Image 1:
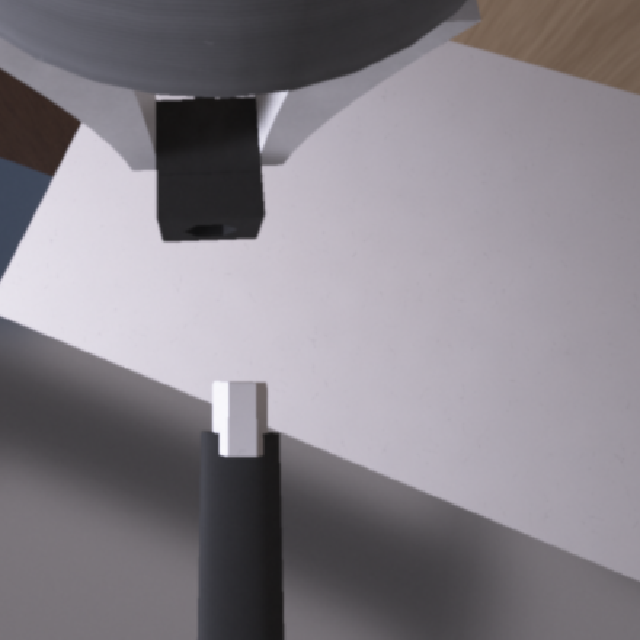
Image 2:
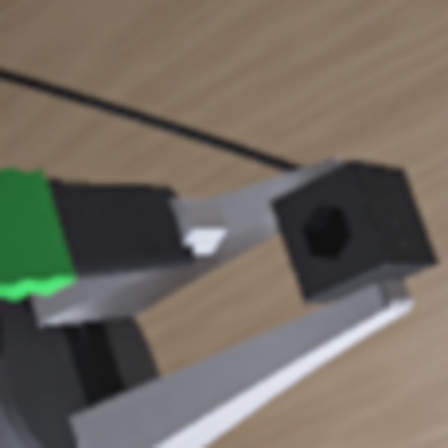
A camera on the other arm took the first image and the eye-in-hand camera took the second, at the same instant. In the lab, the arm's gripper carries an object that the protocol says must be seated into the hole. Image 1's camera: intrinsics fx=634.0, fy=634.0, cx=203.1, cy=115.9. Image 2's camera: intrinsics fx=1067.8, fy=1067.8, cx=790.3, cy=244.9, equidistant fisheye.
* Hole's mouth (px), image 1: [210, 230]
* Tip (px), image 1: [240, 381]
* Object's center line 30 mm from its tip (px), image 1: [240, 601]
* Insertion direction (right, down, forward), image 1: [-0.04, -0.92, 0.40]
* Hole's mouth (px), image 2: [326, 232]
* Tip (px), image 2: [203, 224]
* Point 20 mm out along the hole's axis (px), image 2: [269, 230]
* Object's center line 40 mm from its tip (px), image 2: [41, 231]
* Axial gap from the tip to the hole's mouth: 0.0270 m
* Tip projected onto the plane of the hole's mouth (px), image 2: [287, 228]
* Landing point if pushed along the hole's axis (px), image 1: [231, 221]

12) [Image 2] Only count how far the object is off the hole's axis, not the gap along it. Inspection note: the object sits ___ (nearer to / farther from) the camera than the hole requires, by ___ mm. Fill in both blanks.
Farther from, 7.9 mm

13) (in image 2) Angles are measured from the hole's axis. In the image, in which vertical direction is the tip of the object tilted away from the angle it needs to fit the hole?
Up

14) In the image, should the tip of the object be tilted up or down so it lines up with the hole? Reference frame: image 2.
down

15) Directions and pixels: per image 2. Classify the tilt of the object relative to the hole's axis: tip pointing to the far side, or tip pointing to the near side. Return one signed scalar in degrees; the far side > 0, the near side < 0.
3

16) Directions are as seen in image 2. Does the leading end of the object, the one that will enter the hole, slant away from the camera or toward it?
away

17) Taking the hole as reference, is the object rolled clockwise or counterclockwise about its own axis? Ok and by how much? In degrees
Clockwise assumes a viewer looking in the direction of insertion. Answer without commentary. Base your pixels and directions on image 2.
Clockwise, 1 degree

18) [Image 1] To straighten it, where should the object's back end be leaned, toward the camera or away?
It should be leaned toward the camera.
